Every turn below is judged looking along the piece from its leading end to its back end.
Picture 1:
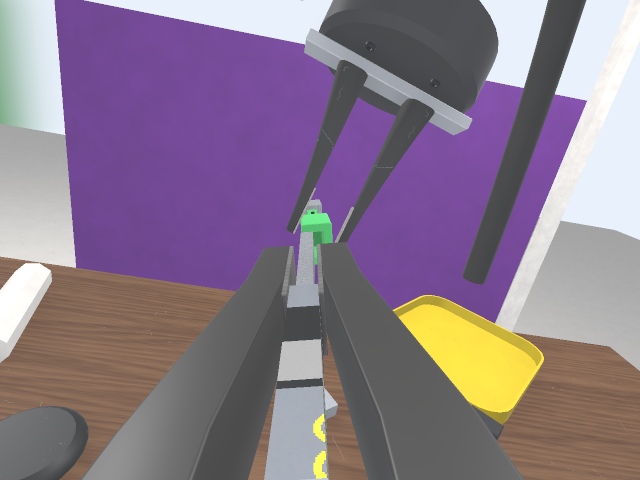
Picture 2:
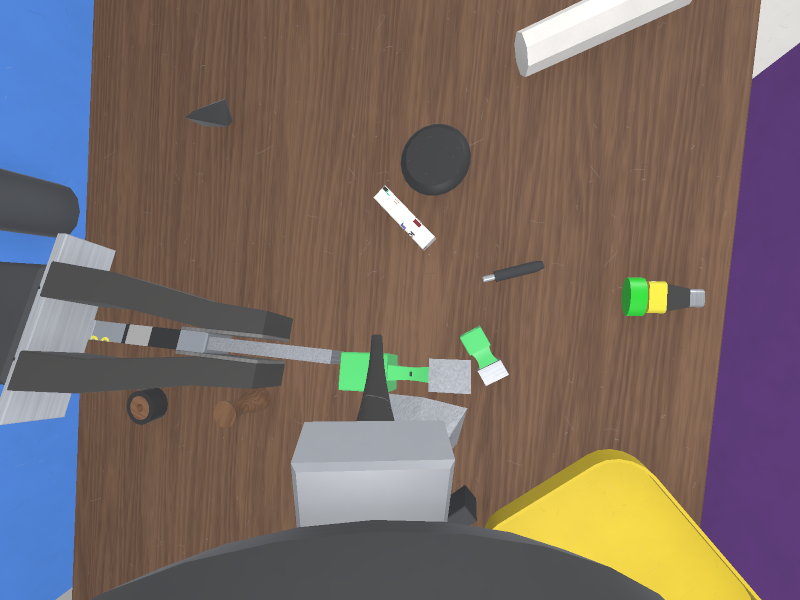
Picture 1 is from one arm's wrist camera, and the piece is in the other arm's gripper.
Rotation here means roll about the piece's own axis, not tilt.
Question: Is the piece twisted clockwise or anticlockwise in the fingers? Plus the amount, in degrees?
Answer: Anticlockwise, 30°
